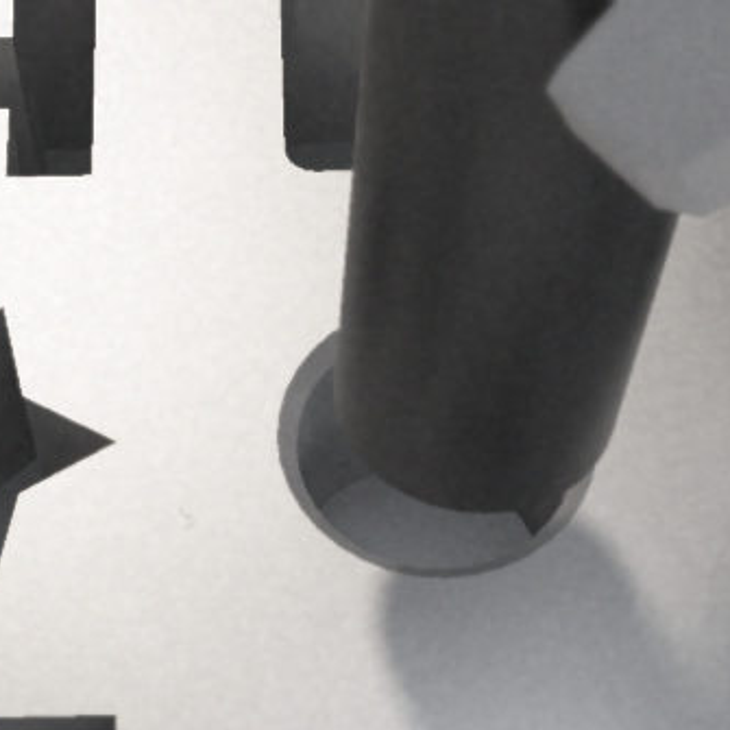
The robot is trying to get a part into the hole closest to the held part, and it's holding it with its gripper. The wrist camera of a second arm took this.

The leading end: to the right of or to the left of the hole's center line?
right
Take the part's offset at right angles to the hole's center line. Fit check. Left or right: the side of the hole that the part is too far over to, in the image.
Right
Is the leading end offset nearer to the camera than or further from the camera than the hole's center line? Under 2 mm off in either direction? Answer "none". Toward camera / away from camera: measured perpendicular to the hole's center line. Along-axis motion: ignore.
nearer
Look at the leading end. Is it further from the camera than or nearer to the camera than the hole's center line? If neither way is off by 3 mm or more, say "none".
nearer
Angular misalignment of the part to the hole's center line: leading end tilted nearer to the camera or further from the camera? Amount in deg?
nearer, 4.5°
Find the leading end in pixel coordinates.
[475, 393]
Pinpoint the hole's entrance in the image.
[436, 434]
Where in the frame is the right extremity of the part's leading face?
[616, 414]
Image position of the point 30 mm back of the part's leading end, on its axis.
[545, 31]
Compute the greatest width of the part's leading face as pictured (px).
284 px
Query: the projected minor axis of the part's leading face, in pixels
228 px
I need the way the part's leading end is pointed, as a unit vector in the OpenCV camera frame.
[-0.02, 0.48, 0.88]
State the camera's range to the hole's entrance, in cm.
13.7 cm
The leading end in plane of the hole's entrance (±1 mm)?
no
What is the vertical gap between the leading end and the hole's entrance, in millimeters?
12.2 mm
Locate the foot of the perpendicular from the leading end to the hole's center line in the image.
[449, 335]
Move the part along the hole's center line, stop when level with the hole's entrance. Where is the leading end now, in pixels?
[459, 489]
